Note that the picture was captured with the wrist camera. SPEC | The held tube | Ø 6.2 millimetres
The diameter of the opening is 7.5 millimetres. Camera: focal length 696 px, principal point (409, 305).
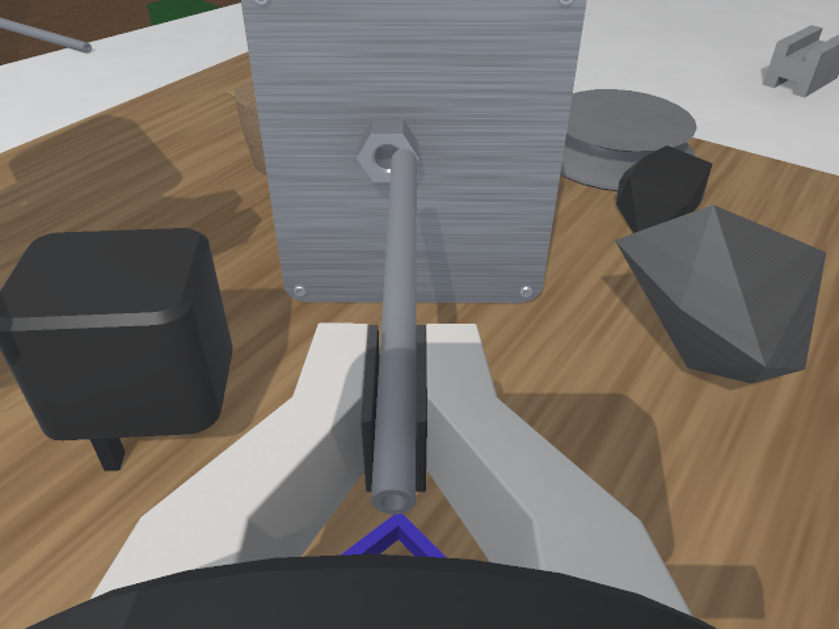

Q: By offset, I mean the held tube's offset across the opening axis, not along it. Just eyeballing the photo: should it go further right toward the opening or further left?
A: It should go further left.
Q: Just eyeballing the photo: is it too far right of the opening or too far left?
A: It's too far right.
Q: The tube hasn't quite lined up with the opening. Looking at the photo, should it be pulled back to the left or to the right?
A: It should be pulled back to the left.
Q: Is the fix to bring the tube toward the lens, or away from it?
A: Away from the lens, 11.1 mm.
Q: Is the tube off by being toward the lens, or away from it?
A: Toward the lens, 11.1 mm.
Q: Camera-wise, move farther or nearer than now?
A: Farther
